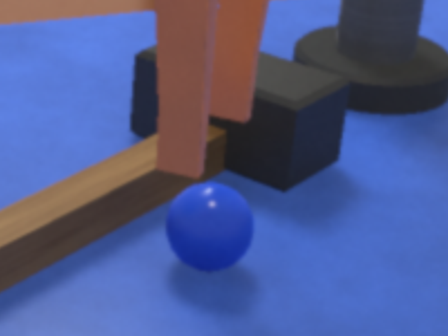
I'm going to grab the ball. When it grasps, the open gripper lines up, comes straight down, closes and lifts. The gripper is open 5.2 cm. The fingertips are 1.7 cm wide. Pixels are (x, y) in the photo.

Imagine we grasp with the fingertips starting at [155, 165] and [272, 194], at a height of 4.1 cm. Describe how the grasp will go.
The fingers miss it, and close on air.
